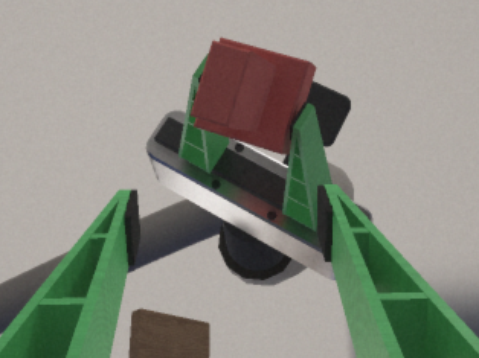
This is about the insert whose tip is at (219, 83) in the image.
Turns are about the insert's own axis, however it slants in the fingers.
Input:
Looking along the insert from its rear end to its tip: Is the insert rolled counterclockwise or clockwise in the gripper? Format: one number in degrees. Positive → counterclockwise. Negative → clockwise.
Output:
-10.0
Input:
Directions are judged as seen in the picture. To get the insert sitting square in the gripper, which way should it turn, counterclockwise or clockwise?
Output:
clockwise
